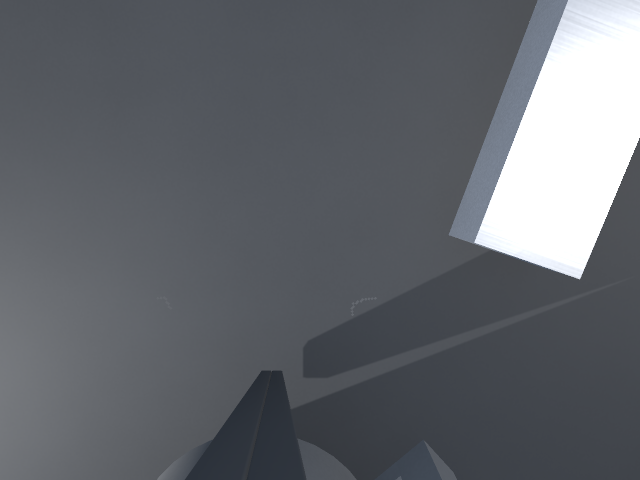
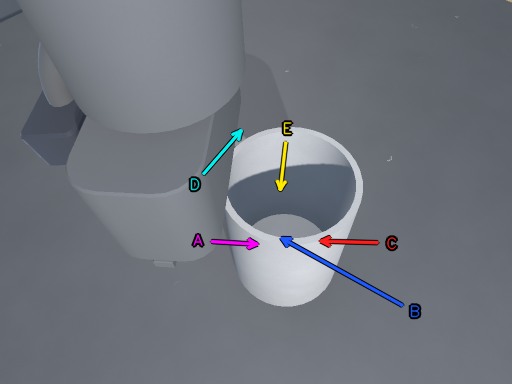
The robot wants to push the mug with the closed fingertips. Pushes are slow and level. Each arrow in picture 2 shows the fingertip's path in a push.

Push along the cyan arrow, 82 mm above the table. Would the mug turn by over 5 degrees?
Yes.
